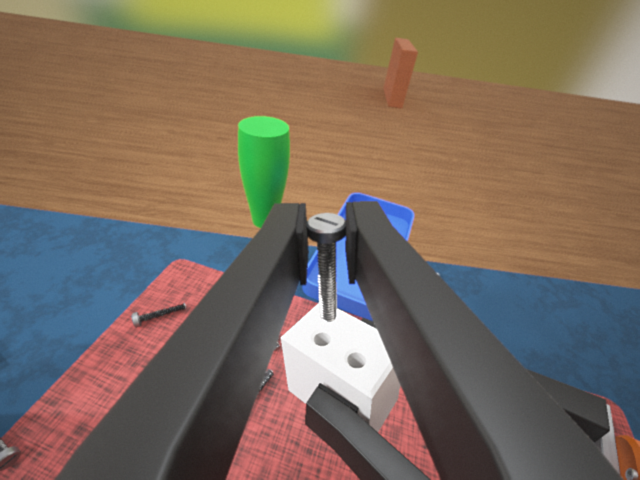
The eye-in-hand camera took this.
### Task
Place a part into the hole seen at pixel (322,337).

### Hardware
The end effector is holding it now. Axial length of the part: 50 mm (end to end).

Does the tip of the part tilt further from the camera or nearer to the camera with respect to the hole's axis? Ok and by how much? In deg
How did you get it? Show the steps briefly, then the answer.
Tip at (328, 316)
30 mm back along its center line: (327, 263)
If it were straight, that would be at (327, 264)
The difference has a component of 0.3 px further from the camera
At about 1.45 px/mm, that's 0.3 / 1.45 = 0.2 mm
Its tail end leans asin(0.2 / 30) = 0° that way
Answer: 0°
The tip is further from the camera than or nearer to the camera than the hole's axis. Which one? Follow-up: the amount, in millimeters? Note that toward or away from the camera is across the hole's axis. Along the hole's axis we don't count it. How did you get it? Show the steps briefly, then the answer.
Tip at (328, 316), hole at (322, 337)
Gap along the axis ≈ 22.1 mm
Pushed straight in, it lands at (329, 348)
Its miss has a component of 11.3 px nearer to the camera
Scale that way ≈ 1.59 px/mm
Offset = 11.3 / 1.59 = 7.1 mm
Answer: 7.1 mm nearer
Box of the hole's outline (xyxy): [313, 330, 331, 344]
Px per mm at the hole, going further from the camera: 1.5
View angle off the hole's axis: 41°
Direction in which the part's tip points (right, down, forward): [0.03, 0.85, 0.52]
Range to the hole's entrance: 16.8 cm
